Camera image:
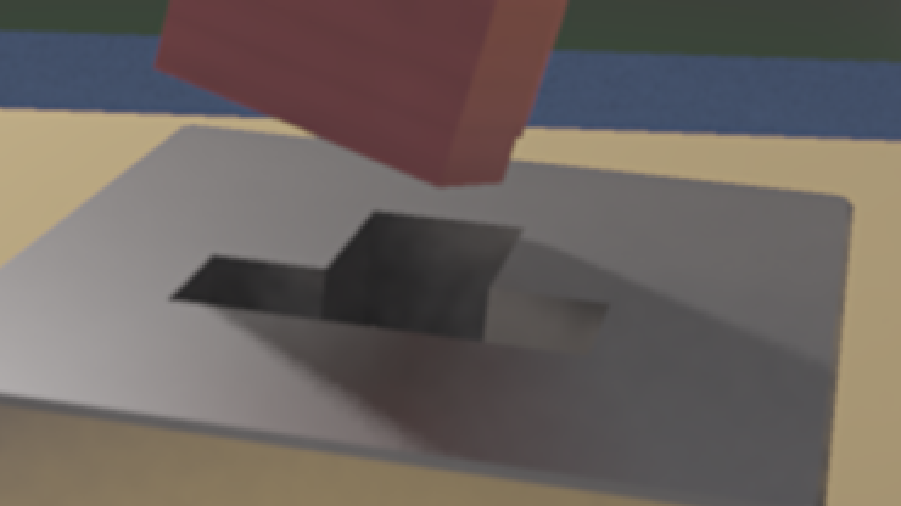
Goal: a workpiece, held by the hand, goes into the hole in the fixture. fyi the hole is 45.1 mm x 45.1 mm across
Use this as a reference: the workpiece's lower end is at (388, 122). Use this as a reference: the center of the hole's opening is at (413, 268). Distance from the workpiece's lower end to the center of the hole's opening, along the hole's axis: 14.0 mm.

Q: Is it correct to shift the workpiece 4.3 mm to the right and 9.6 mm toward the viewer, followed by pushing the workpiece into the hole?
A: Not yet. Swing the workpiece's top 12° to the left and 2° toward the viewer, pivoting on its tip. Twist it 23° anticlockwise, as seen from its top. Then make that move, and slide it straight in.
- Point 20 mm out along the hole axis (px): (431, 91)
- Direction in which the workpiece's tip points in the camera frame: [-0.23, 0.87, 0.44]
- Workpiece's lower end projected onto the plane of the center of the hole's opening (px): (377, 242)
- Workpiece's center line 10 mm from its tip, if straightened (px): (397, 34)
